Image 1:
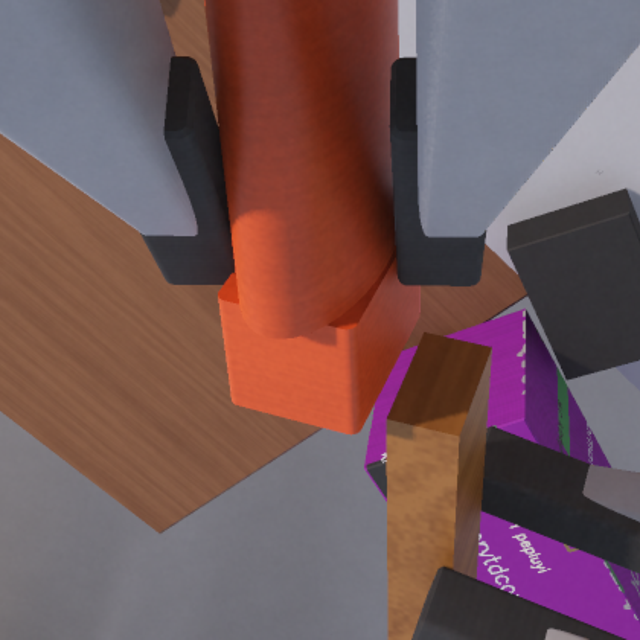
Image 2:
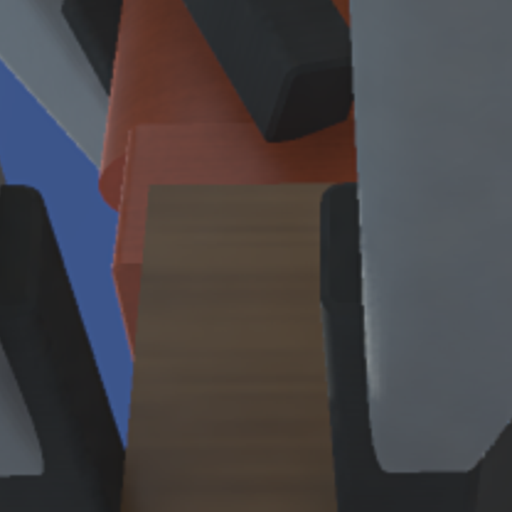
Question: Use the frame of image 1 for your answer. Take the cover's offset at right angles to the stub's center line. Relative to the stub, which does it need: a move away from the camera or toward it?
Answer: toward
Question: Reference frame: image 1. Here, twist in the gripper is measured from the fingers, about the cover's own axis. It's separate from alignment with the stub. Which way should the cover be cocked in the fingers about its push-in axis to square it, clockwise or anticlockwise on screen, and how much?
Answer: anticlockwise, 19°
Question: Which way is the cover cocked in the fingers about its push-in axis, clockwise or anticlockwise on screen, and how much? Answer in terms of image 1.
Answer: clockwise, 19°
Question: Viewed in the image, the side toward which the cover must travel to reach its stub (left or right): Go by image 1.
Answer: Right
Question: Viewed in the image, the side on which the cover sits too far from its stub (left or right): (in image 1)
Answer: Left
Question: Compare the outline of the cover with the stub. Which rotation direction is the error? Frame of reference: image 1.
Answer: Clockwise
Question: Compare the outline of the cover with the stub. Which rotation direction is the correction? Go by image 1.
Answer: Counterclockwise
